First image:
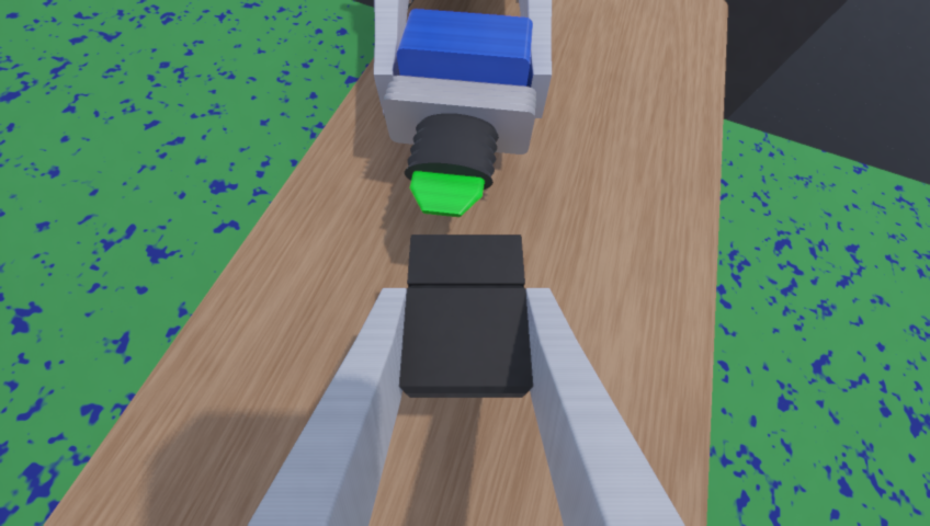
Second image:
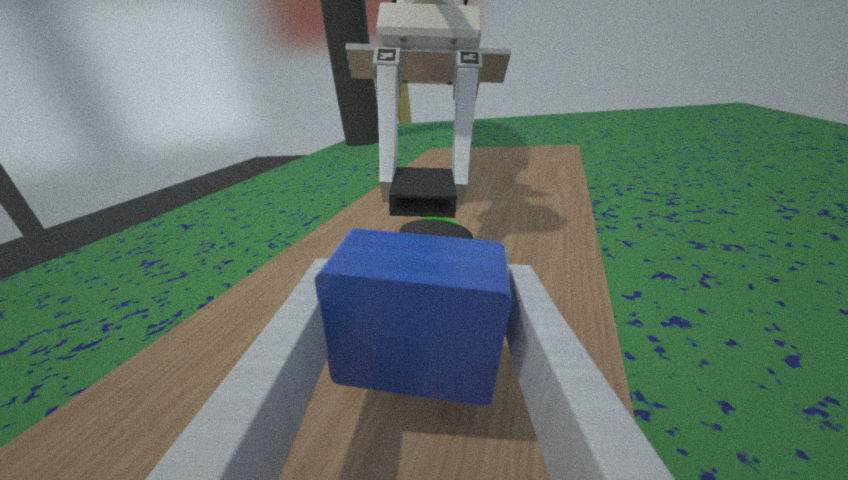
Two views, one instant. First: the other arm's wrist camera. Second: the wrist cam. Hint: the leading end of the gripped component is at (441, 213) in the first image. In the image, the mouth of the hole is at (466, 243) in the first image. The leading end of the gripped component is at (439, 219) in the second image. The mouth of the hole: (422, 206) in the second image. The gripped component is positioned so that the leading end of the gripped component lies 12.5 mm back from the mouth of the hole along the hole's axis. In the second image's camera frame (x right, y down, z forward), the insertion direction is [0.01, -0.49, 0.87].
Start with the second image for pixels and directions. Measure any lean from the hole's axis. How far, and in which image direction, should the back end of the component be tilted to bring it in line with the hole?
7° to the right

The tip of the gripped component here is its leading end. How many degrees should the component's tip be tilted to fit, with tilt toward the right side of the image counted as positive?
-7°

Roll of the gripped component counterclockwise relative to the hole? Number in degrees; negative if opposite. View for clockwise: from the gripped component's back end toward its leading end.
0

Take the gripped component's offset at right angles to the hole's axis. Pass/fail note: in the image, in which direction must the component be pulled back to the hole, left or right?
Left

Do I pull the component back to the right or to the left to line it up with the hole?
left

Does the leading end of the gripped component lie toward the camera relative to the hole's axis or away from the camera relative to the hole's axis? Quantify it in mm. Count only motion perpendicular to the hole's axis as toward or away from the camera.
Away, 1.7 mm

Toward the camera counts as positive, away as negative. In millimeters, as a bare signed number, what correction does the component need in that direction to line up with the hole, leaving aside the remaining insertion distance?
1.7

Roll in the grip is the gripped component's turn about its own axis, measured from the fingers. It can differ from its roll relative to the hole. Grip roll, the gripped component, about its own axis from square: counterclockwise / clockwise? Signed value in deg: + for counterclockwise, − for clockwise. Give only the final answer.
0
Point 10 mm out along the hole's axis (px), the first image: (466, 217)
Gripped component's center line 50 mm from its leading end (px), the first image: (461, 110)
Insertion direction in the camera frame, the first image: [0.00, 0.89, -0.45]
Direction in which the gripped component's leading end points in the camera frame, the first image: [-0.13, 0.89, -0.44]
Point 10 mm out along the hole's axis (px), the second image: (422, 214)
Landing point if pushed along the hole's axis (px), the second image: (438, 209)
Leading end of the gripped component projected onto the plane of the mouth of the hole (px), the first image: (440, 246)
